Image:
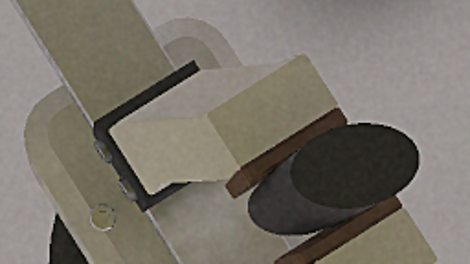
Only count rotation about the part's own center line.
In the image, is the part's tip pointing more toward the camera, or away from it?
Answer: Toward
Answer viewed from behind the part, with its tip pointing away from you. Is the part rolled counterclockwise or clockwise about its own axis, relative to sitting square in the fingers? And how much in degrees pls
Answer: 22° counterclockwise
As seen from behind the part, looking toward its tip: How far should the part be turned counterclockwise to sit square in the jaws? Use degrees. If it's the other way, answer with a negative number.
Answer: -22
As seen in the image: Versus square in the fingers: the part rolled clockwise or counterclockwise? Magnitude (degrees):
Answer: 22° clockwise
